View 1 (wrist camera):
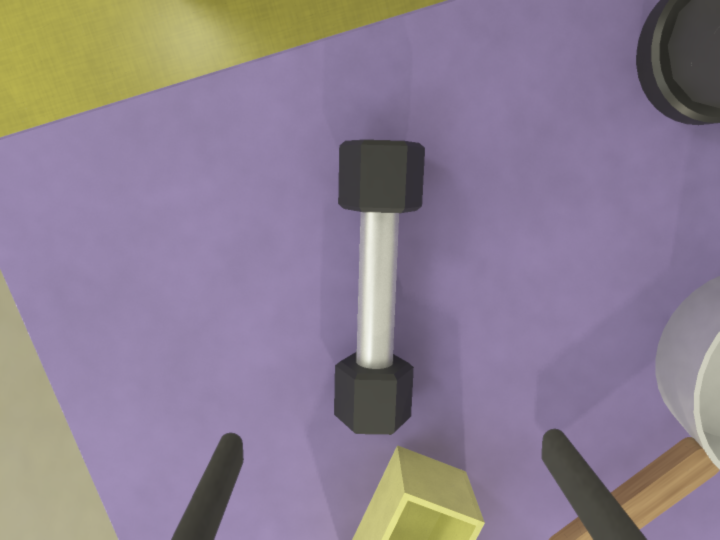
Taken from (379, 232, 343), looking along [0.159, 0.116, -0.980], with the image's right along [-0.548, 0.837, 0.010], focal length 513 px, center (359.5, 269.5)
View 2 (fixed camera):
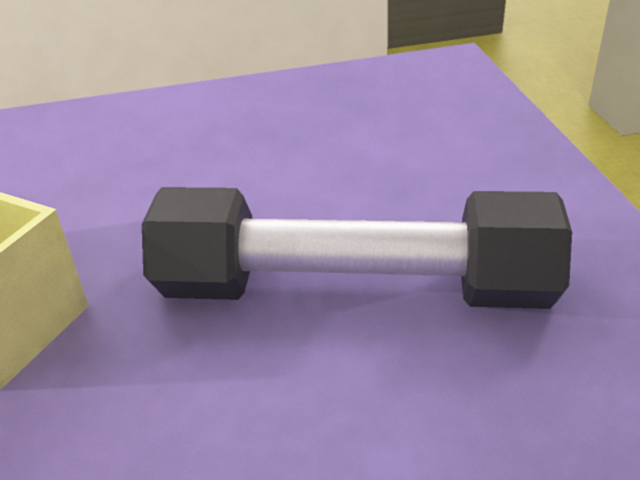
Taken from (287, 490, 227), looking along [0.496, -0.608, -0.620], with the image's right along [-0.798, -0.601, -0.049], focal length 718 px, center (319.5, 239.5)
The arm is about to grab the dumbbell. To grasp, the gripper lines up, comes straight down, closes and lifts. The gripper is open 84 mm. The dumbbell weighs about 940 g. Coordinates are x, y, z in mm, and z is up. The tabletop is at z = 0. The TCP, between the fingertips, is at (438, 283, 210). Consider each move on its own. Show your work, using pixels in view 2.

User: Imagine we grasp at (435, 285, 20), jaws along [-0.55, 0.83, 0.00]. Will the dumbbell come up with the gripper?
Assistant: Open fingertips: (352, 315) and (355, 197)
Their height above the table: 20 mm
Way in: clear.
The fingers overlap it by 15 mm from their tips.
Width at the pads: 24 mm
Once gripped, the pads press on it head-on.
Weight: about 940 g
Center of mass: (352, 247), 0 mm horizontally from the middle of where it's gripped
The pads can hold that.
Answer: Yes.

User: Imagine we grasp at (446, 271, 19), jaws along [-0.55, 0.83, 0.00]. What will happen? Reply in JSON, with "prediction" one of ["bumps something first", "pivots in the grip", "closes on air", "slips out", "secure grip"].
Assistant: Open fingertips: (349, 288) and (353, 179)
Their height above the table: 19 mm
Way in: clear.
The fingers overlap it by 16 mm from their tips.
Width at the pads: 23 mm
Once gripped, the pads press on it head-on.
Weight: about 940 g
Center of mass: (352, 247), 1 mm horizontally from the middle of where it's gripped
The pads can hold that.
Answer: {"prediction": "secure grip"}

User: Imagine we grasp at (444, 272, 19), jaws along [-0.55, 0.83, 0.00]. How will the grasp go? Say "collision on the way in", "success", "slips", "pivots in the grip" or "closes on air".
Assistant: Open fingertips: (352, 292) and (355, 182)
Their height above the table: 19 mm
Way in: clear.
The fingers overlap it by 16 mm from their tips.
Width at the pads: 23 mm
Once gripped, the pads press on it head-on.
Weight: about 940 g
Center of mass: (352, 247), 0 mm horizontally from the middle of where it's gripped
The pads can hold that.
Answer: success
